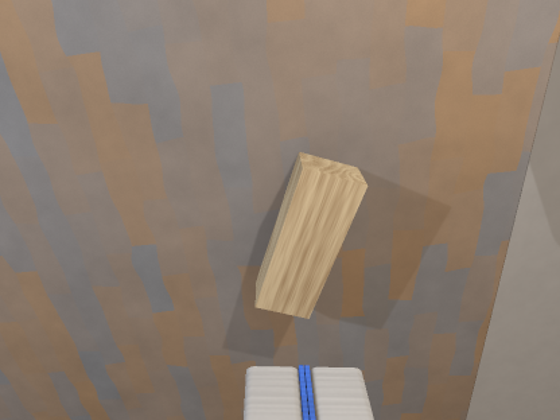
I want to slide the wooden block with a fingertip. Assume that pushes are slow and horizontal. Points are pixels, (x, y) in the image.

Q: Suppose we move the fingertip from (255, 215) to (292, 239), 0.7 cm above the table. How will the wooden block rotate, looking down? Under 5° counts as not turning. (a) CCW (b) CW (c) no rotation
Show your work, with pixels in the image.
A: In the image, it goes mostly right.
The center of mass is at (304, 240). Projected to the push's height, it's at (303, 233).
The push's line passes below the center of mass.
Pushing right, below the center of mass, turns it counterclockwise.
Answer: a
